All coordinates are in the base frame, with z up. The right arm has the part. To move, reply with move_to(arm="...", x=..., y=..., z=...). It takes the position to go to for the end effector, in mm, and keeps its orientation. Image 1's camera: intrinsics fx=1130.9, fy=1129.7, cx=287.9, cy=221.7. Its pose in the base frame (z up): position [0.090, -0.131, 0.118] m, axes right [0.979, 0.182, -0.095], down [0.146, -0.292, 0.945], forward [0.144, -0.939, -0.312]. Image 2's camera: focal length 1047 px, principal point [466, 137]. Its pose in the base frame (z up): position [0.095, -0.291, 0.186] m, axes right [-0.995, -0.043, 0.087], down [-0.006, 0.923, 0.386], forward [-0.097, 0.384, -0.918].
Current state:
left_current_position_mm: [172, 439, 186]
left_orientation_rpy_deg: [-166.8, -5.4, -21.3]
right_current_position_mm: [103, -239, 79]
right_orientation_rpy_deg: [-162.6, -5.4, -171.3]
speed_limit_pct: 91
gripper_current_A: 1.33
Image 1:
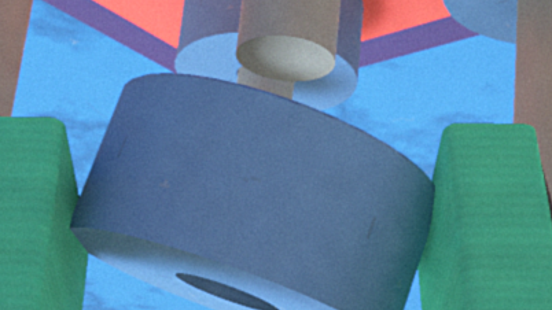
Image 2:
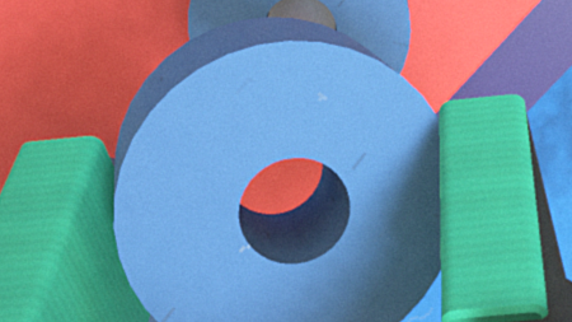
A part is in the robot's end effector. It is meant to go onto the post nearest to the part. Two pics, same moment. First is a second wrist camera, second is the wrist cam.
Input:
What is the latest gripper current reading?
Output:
1.33 A
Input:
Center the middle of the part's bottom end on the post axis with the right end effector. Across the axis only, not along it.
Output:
move_to(arm="right", x=103, y=-241, z=79)
